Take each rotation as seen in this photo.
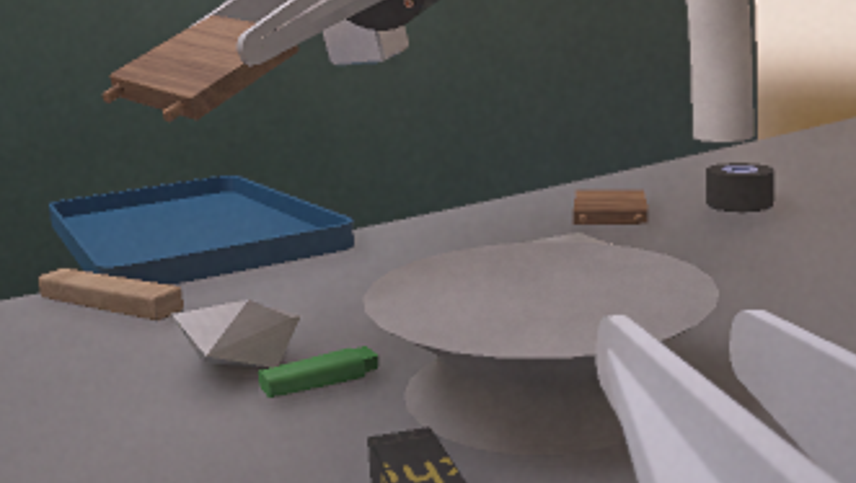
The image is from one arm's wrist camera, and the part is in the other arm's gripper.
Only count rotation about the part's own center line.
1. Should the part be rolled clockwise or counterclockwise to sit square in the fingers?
counterclockwise
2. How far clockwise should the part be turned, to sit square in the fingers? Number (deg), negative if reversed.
-15
